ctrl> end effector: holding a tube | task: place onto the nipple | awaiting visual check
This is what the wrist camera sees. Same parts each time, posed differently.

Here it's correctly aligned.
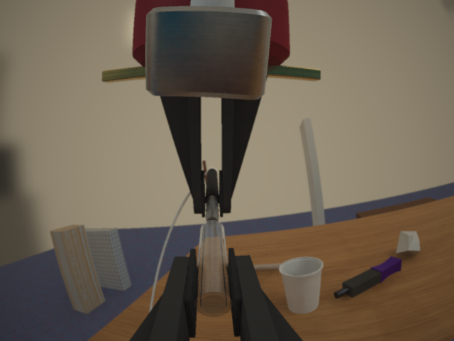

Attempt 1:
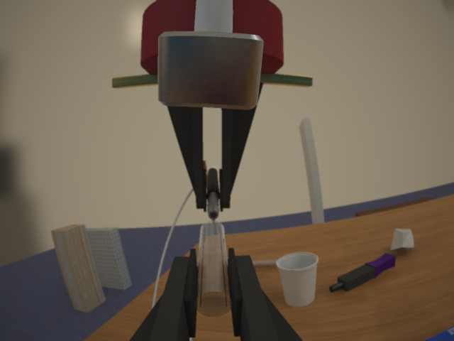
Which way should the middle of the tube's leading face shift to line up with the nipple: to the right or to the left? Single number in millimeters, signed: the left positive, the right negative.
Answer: -1
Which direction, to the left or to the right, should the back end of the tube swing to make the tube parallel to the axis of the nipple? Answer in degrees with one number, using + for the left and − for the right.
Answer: 0.0
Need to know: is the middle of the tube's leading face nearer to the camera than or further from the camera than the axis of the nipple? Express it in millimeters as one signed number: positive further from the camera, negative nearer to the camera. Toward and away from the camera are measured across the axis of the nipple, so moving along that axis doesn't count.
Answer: -2
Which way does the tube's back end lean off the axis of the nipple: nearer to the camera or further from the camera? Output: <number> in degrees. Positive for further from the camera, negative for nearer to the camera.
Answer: 0.0
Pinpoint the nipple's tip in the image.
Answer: (213, 215)
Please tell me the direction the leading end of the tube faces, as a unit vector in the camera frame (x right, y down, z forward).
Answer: [-0.06, -0.22, 0.97]

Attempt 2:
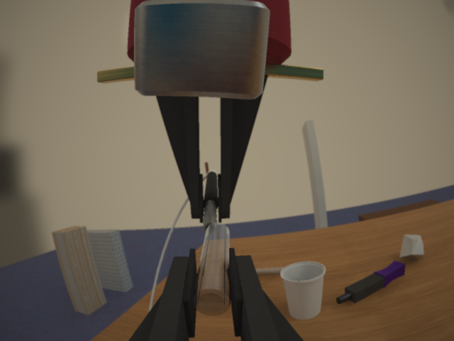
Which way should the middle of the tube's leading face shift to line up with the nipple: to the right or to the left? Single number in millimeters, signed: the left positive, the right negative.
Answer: 3
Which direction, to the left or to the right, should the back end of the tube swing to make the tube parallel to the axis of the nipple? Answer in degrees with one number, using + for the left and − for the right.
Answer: -3.1
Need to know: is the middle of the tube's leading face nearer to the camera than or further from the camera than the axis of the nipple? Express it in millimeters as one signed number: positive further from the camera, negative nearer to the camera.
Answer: 1
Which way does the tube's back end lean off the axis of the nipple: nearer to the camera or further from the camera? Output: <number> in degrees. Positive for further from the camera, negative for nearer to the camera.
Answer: -2.1
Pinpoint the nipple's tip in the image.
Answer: (209, 228)
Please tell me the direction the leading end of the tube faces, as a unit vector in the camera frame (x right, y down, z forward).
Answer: [0.00, -0.18, 0.98]
